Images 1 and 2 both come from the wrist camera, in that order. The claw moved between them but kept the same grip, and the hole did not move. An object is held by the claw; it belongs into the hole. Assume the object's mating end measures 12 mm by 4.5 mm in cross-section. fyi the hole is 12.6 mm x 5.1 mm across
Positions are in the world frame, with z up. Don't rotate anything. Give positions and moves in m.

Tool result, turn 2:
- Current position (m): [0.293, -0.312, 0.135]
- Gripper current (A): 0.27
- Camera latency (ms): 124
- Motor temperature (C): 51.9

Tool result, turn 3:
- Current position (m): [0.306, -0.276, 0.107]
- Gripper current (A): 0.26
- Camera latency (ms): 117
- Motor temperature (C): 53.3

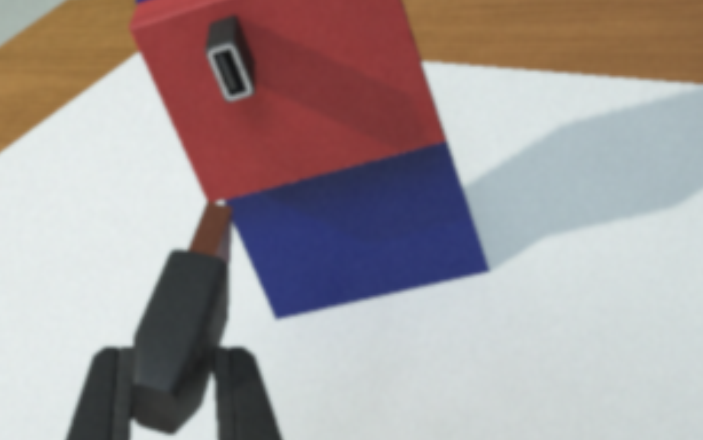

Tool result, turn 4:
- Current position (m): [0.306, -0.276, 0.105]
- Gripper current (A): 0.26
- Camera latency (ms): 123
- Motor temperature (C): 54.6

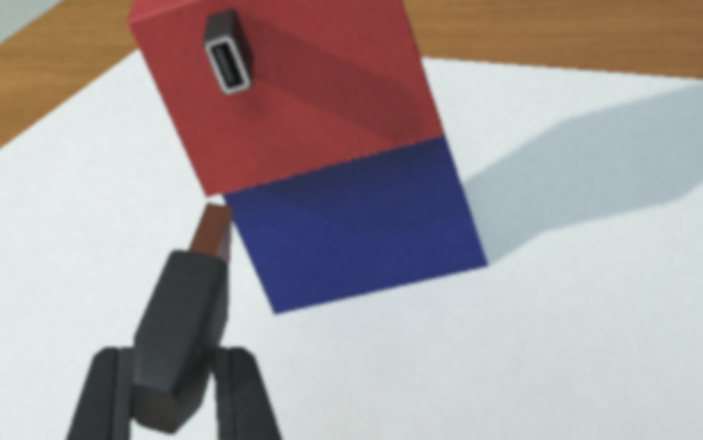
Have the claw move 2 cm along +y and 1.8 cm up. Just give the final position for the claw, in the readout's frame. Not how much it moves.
[0.306, -0.256, 0.123]

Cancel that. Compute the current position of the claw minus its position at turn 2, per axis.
[0.013, 0.036, -0.030]
